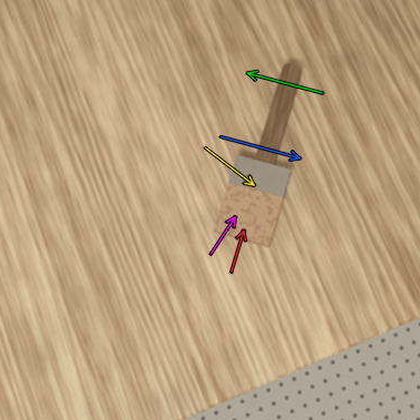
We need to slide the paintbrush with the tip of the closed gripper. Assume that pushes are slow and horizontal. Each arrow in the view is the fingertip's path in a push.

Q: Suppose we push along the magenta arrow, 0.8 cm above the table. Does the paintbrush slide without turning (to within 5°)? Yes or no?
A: Yes
